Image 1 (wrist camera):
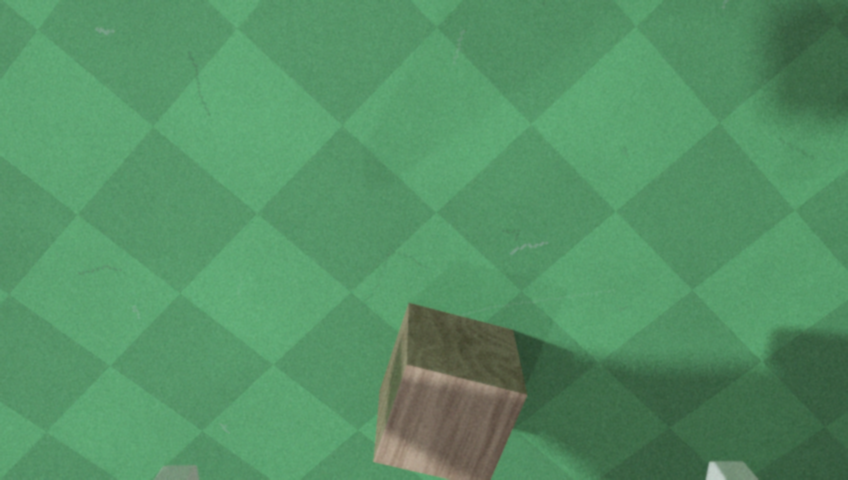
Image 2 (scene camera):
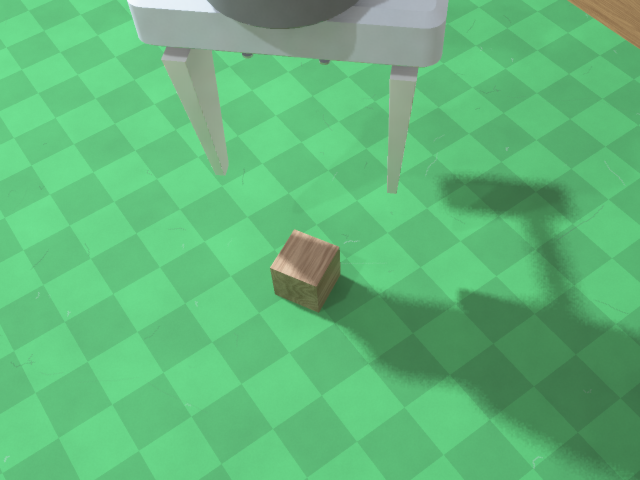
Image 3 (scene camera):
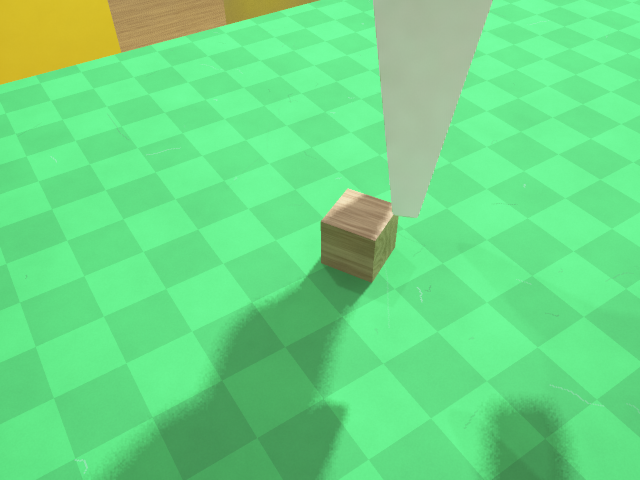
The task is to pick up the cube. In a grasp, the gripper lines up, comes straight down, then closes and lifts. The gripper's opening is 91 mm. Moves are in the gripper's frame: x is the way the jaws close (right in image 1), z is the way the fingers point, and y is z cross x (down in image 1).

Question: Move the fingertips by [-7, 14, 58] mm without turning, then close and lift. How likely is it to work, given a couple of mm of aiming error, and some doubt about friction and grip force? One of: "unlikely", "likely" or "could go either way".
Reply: likely

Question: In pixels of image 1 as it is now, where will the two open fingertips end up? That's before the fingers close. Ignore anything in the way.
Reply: [240, 364] and [589, 362]

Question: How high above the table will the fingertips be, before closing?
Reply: 16 mm

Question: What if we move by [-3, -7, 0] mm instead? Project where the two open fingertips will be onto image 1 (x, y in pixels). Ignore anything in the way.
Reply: [175, 450] and [693, 447]

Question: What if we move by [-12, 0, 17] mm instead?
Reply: [162, 422] and [616, 419]

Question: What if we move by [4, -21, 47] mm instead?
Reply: [262, 262] and [664, 259]

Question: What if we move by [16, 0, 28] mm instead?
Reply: [310, 387] and [733, 384]
